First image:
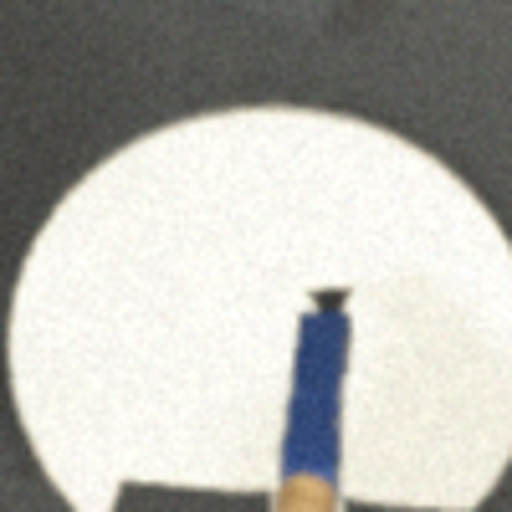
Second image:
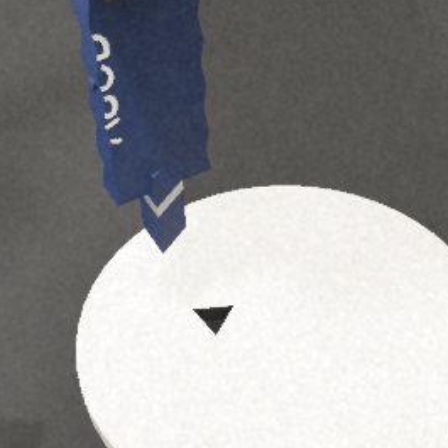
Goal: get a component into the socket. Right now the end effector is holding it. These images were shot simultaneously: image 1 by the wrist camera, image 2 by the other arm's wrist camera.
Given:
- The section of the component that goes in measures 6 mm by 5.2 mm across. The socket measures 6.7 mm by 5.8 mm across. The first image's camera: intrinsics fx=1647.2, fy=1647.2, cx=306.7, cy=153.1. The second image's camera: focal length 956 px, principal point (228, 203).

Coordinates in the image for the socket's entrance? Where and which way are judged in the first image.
(331, 301)

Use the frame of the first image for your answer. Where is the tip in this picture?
(326, 325)

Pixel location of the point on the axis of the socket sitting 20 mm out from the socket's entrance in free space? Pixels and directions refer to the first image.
(330, 375)

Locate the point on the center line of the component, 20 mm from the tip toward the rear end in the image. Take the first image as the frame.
(317, 410)

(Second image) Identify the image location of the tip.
(164, 236)

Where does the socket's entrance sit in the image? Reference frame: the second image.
(214, 316)

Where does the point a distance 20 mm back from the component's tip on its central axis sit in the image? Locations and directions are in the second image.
(151, 127)

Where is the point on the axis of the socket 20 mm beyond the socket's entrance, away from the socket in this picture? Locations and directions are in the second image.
(207, 226)

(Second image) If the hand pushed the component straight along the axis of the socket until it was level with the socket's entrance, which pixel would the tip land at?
(176, 336)

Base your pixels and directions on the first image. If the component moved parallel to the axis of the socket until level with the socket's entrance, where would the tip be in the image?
(327, 249)

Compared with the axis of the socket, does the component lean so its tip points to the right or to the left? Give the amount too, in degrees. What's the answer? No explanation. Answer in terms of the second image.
0.4° left

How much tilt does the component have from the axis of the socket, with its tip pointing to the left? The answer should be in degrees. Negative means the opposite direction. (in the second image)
0.4

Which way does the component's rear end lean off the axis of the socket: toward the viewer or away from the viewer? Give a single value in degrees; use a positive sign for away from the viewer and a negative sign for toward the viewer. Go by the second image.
-2.1

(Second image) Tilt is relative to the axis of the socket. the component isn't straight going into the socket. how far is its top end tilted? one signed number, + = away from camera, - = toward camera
-2.1°

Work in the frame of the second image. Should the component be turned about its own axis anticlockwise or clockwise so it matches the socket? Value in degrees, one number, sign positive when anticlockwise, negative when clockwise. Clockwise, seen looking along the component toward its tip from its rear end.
5.9

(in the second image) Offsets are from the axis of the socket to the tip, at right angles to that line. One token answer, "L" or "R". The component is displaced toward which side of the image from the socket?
L

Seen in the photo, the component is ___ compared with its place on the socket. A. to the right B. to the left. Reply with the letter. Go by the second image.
B

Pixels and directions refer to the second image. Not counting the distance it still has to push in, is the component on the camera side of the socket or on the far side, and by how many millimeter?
On the camera side, 3.2 mm.

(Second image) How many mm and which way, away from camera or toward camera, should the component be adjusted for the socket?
3.2 mm away from the camera.
